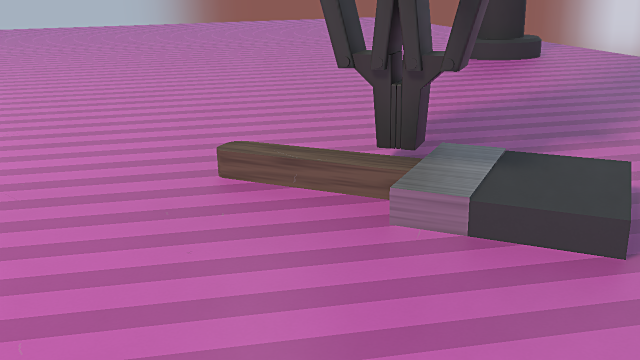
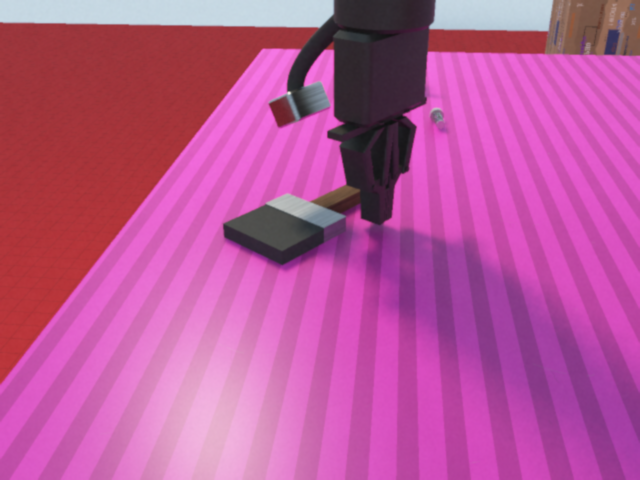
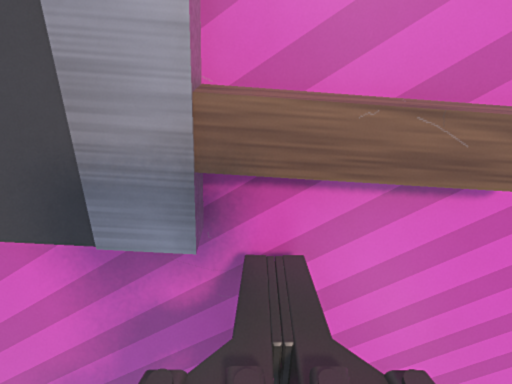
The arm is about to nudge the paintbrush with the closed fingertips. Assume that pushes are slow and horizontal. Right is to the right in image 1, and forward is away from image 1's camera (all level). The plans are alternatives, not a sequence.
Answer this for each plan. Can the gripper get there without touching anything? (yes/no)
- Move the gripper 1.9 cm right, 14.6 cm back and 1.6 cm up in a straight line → no
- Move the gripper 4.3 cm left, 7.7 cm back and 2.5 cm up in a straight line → yes
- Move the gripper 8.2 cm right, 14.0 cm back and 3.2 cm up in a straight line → no
